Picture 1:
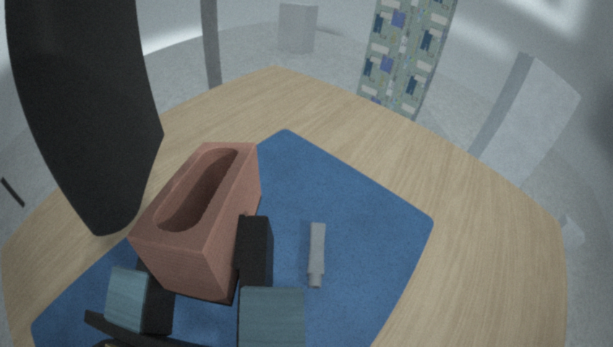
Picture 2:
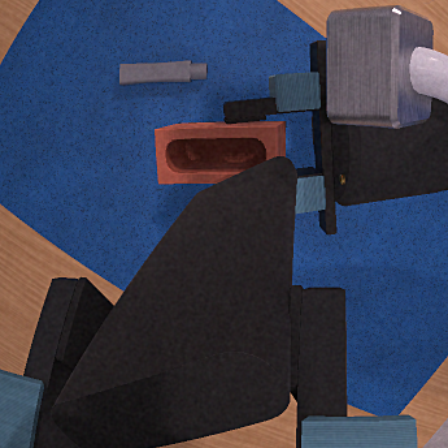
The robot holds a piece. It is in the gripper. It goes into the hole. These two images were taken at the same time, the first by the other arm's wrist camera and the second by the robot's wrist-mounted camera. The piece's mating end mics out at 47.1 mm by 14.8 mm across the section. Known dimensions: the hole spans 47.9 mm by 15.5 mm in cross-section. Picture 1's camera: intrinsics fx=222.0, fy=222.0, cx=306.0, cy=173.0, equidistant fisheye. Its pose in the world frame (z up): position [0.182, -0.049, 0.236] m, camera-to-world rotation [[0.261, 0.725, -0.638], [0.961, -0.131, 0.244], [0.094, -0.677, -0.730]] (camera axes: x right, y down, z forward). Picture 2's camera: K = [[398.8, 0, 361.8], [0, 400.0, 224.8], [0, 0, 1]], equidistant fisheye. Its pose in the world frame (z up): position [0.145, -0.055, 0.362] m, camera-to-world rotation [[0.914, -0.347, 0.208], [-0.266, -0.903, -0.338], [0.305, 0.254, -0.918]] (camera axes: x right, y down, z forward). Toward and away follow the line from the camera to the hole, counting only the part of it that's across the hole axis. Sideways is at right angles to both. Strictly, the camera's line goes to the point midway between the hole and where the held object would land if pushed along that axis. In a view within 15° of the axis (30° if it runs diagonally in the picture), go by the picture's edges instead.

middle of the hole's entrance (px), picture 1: (201, 178)
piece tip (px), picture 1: (131, 170)
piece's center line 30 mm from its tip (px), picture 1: (94, 64)
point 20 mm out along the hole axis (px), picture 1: (188, 122)
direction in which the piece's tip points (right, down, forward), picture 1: [0.02, 0.80, 0.61]
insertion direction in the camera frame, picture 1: [-0.03, 0.84, 0.54]
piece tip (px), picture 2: (243, 190)
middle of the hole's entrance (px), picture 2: (213, 155)
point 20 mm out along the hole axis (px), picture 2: (198, 164)
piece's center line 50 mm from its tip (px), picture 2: (220, 240)
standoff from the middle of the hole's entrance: 13 mm
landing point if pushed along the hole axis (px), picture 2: (250, 182)
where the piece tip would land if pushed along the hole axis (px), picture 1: (147, 207)
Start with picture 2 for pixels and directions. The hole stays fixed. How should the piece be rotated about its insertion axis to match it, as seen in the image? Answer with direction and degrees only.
clockwise 23.4 degrees
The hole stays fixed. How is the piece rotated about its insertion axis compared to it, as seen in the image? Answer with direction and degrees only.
counterclockwise 23.4 degrees
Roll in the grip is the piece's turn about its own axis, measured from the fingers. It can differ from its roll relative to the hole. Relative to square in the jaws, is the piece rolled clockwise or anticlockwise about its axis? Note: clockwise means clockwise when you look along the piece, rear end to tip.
anticlockwise
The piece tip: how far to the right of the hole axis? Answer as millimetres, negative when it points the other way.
16
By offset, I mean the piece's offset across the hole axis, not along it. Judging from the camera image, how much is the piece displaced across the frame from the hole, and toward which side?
16 mm toward the right
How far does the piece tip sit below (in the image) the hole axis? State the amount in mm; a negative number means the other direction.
13
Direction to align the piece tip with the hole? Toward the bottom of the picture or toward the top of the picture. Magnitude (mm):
up, 13 mm
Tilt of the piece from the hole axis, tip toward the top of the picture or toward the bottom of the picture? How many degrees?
up, 3.1 degrees
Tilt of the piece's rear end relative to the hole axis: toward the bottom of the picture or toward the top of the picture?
down
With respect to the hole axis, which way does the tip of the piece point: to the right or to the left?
left
